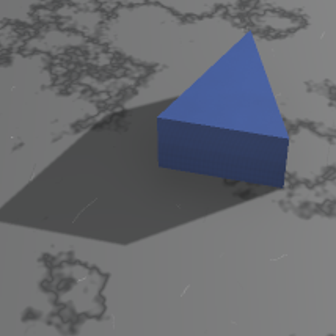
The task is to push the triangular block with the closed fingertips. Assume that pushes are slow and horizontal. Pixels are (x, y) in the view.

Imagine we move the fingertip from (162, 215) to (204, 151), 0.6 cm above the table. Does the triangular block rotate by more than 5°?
Yes
